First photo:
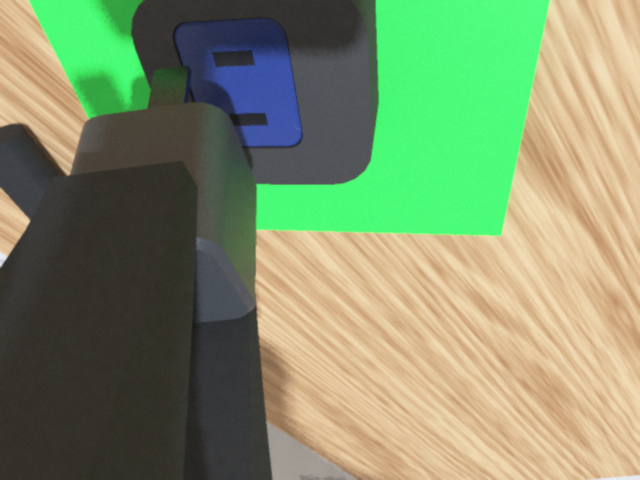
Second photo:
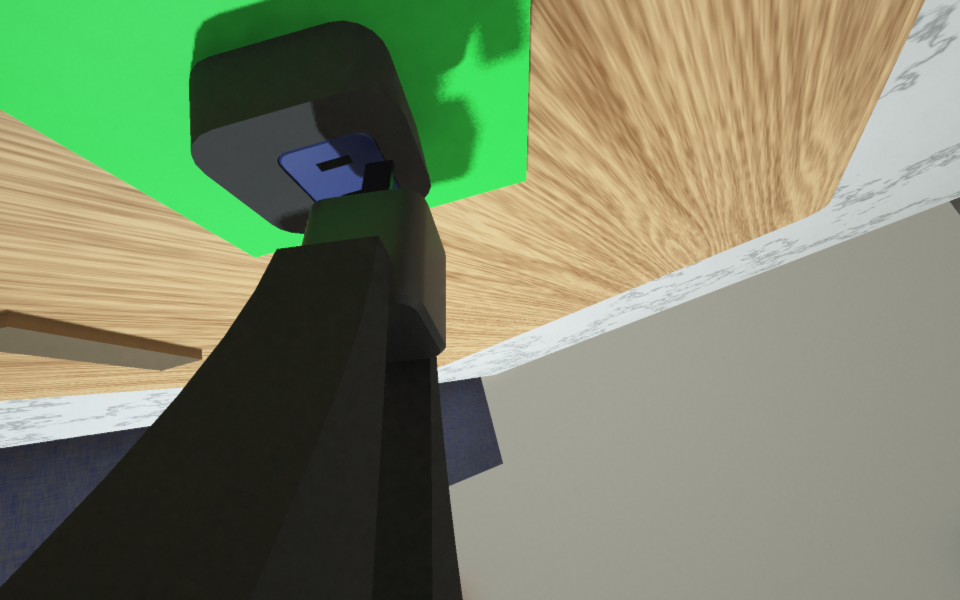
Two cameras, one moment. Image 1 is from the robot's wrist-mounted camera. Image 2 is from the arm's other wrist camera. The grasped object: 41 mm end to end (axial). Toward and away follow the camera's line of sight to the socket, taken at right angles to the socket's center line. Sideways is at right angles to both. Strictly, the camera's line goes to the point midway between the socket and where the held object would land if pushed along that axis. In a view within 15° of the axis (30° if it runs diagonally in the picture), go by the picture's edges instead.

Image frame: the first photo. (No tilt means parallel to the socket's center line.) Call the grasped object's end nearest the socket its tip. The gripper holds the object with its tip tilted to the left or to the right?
The tip is tilted to the left.
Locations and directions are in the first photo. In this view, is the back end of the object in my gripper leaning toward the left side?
No
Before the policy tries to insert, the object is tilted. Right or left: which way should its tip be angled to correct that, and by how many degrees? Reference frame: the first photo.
Right, 17 degrees
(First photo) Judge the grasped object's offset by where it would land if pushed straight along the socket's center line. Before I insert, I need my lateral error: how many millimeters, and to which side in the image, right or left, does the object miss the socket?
8 mm, left
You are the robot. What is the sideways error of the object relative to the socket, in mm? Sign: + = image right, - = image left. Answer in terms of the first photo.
-8 mm
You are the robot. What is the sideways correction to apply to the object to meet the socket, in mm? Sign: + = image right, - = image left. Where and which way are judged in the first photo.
+8 mm
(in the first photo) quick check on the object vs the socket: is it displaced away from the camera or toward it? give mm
away from the camera, 6 mm
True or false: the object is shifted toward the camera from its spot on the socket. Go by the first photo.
False
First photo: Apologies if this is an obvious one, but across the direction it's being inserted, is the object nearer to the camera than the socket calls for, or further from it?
further
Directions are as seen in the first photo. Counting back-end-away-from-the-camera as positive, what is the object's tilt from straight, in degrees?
4 degrees
